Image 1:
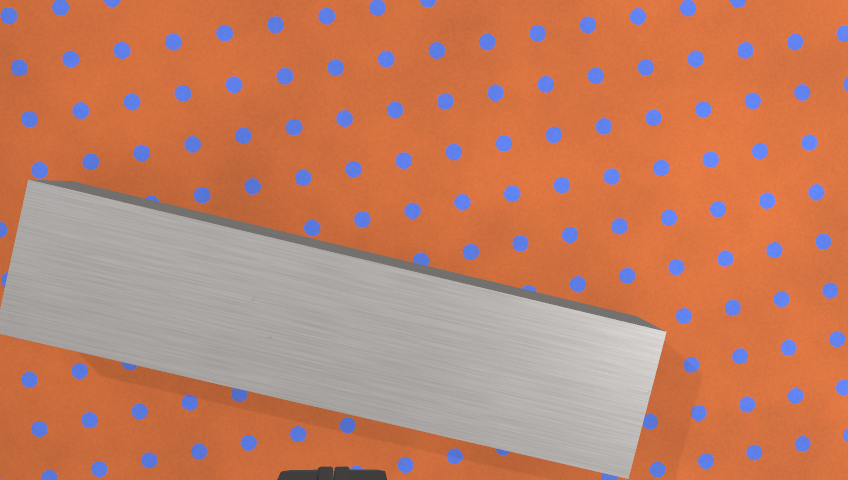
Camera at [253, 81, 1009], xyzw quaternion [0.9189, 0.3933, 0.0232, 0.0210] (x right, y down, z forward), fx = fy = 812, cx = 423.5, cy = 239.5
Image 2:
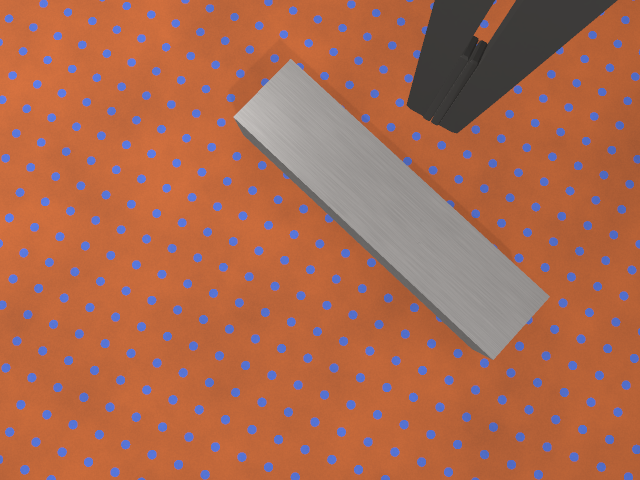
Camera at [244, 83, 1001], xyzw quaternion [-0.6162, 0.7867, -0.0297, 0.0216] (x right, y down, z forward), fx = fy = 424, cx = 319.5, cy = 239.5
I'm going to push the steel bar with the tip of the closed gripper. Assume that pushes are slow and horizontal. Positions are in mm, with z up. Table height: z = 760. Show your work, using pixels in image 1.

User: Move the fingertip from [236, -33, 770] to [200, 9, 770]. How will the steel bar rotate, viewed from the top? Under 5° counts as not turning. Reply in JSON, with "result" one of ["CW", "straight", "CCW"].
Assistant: Center of mass: [338, 323]
Path: [87, 417] to [99, 231]
Looking along the push, its line passes 72 mm left of the center of mass.
Pushing on the left turns it clockwise.
Answer: {"result": "CW"}
